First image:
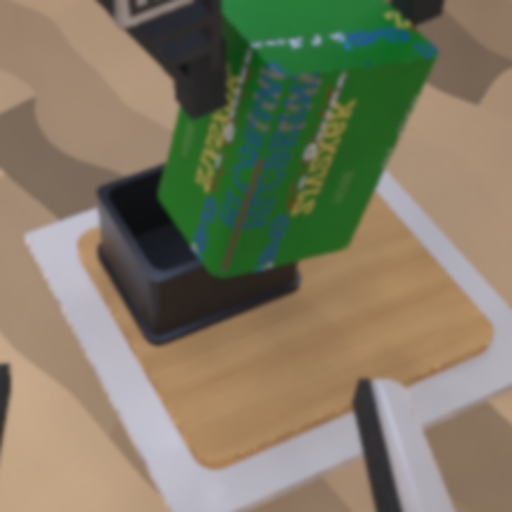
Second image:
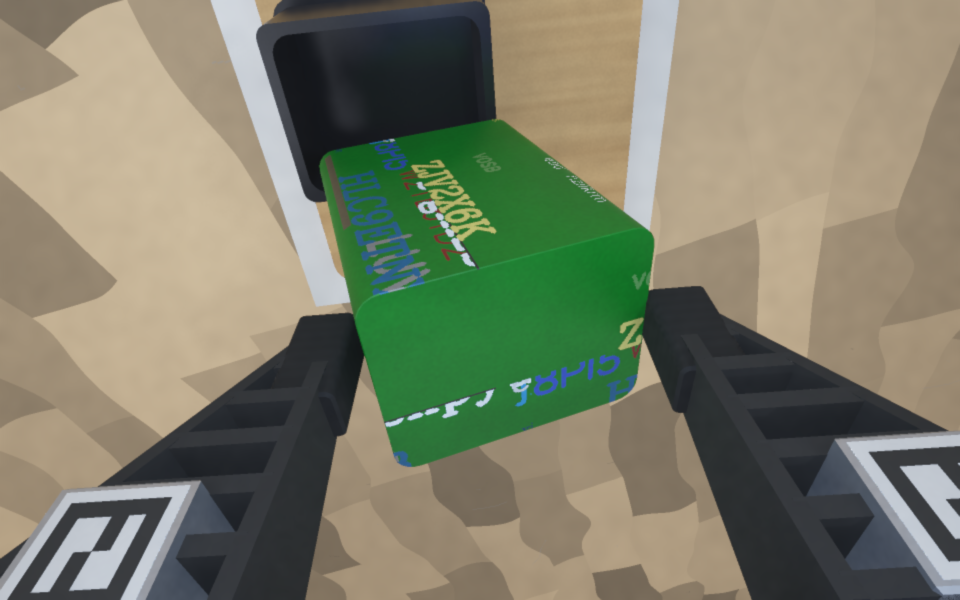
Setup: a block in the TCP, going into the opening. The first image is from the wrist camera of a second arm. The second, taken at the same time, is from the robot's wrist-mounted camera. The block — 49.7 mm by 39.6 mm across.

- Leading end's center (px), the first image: [253, 219]
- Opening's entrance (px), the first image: [199, 205]
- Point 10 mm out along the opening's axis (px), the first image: [199, 183]
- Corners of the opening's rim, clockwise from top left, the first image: [103, 190], [237, 142], [298, 220], [156, 275]
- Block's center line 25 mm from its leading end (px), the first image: [277, 152]
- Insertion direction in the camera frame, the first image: [0.03, 0.56, 0.83]
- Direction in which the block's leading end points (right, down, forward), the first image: [-0.16, 0.63, 0.76]
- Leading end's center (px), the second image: [428, 206]
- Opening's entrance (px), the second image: [389, 111]
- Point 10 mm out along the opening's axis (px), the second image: [387, 123]
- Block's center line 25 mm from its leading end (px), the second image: [454, 249]
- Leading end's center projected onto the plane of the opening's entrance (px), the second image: [427, 188]
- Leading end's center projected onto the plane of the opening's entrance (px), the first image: [251, 245]
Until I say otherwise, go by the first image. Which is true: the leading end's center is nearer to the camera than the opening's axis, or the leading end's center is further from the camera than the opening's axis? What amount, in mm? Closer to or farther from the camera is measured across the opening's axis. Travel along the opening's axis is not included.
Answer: 16.0 mm nearer
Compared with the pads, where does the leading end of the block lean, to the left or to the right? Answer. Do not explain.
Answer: Left
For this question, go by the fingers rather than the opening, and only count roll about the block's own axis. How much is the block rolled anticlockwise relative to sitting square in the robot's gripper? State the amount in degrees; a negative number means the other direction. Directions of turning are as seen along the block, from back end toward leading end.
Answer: 0
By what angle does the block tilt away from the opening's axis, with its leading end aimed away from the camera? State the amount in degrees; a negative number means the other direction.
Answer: -7
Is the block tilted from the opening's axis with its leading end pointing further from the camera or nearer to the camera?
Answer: Nearer
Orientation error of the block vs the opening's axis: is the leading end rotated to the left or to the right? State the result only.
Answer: Left
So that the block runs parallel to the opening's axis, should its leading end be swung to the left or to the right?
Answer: Right
